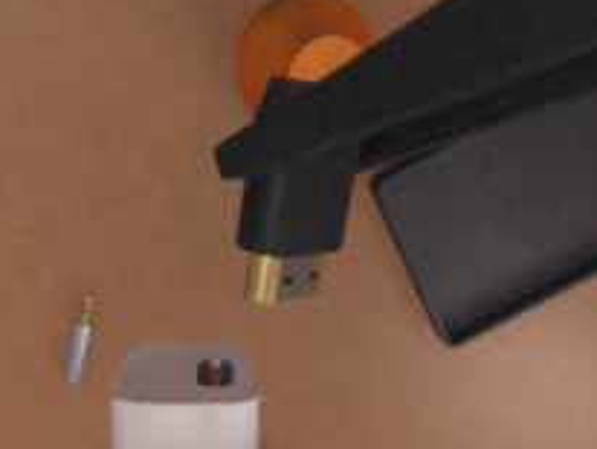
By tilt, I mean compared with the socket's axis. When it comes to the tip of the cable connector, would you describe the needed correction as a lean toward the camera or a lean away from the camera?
Toward

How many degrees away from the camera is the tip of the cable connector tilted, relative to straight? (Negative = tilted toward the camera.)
4°

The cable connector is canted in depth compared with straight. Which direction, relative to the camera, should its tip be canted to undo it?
Toward the camera

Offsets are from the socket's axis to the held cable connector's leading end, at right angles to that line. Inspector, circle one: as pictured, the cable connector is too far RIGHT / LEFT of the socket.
Right

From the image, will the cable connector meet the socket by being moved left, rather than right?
Yes

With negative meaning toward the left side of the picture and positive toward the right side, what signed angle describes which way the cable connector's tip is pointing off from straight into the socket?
-8°
